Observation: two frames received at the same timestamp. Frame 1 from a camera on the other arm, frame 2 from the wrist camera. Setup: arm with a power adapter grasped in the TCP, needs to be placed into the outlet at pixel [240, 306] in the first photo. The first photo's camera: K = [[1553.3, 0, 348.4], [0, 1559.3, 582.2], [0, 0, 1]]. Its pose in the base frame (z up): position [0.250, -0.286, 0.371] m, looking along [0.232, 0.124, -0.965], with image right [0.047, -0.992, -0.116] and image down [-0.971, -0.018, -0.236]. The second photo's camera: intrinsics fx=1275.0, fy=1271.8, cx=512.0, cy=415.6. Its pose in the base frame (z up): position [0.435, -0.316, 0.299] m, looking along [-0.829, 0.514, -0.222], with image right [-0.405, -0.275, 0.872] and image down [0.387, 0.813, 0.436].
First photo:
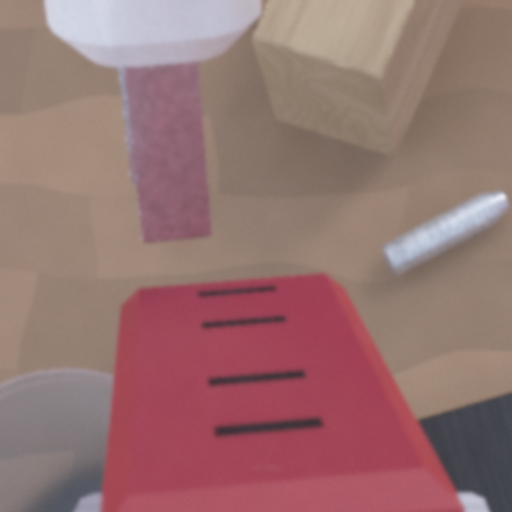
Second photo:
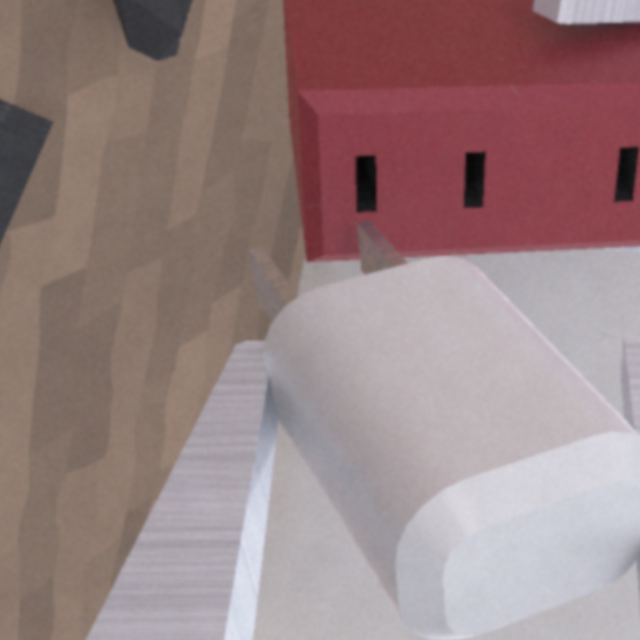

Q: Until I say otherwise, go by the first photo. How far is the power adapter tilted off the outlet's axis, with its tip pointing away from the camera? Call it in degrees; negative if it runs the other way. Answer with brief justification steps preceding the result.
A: If it were straight, the power adapter would be seen about 81° from end-on
It's seen about 64° from end-on
Its rear end leans 81 - 64 = 17° toward the camera, so its tip points away from the camera
Answer: 17

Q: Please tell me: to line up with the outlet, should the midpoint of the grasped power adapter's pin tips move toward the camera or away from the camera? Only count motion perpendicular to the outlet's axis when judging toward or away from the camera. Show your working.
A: The first photo: tip at x=170, y=208, outlet at x=240, y=306
The second photo: tip at x=311, y=257, outlet at x=420, y=182
Let g be the gap along the axis, d the offset away from the first photo's camera, and s the offset to the right in the first photo
s ≈ -5.6 mm
In the first photo it looks 9.5 mm out along the axis: 0.98 g + 0.21 d = 9.5
In the second photo it looks -14.2 mm across the axis (right is positive): -0.96 d + 0.28 s = -14.2
Solving: g = 6.9 mm, d = 13.2 mm
Answer: toward

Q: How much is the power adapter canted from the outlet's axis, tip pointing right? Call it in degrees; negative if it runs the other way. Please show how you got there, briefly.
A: Tip at x=170, y=208
10 mm back along its center line: x=160, y=105
If it were straight, that would be at x=158, y=97
The difference has a component of 1.0 px right
At about 10.99 px/mm, that's 1.0 / 10.99 = 0.1 mm
Its rear end leans asin(0.1 / 10) = 1° that way, so its tip points left
Answer: -1

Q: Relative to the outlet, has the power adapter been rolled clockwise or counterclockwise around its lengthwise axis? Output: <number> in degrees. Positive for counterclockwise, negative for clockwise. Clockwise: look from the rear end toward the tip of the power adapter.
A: 4
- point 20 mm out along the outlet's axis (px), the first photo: x=220, y=69
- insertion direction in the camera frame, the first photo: [0.06, 0.92, 0.38]
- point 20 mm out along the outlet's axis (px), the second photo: x=445, y=267
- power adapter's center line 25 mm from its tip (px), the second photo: x=400, y=371
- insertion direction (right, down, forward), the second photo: [-0.19, -0.59, 0.78]
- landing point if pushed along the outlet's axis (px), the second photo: x=308, y=228
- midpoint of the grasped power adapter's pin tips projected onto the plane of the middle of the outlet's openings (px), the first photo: x=177, y=281

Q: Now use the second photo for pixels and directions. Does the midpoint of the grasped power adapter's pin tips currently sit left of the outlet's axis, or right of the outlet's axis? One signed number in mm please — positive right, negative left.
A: -14.0

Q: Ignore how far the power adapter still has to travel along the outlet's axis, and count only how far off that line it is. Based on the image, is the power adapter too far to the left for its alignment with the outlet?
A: Yes

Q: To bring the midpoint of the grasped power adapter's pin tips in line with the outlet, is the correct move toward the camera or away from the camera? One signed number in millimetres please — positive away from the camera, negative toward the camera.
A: -3.1

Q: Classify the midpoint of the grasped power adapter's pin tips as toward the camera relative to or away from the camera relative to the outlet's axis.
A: away
